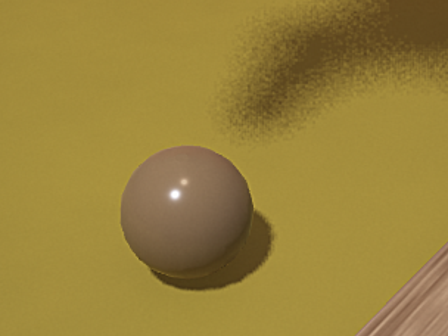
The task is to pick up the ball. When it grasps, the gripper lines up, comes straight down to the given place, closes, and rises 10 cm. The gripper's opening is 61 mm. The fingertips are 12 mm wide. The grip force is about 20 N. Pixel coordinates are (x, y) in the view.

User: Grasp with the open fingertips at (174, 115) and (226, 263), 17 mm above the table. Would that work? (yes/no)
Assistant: yes
